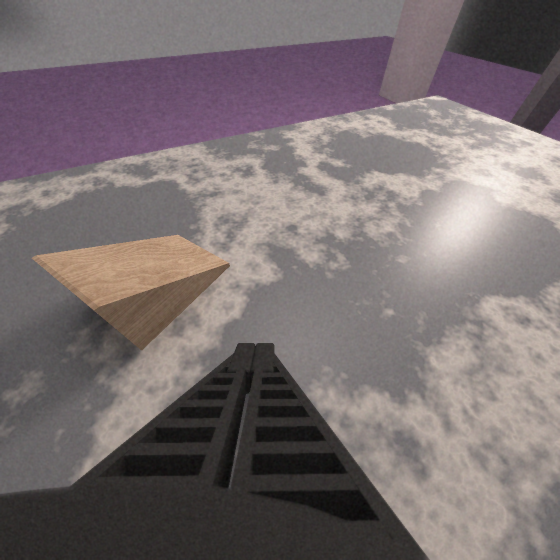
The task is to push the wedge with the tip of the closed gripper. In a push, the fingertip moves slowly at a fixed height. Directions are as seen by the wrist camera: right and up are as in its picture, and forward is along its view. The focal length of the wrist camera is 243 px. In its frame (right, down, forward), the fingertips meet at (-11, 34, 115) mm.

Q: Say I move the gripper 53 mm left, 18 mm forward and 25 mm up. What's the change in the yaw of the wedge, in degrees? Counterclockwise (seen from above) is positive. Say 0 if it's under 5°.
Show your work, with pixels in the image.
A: The push goes from (255, 352) to (161, 297).
In the image, it goes mostly left.
The center of mass is at (139, 281). Projected to the push's height, it's at (143, 286).
The push's line passes through the center of mass.
Pushing left, through the center of mass, slides it with almost no turn.
Answer: 0
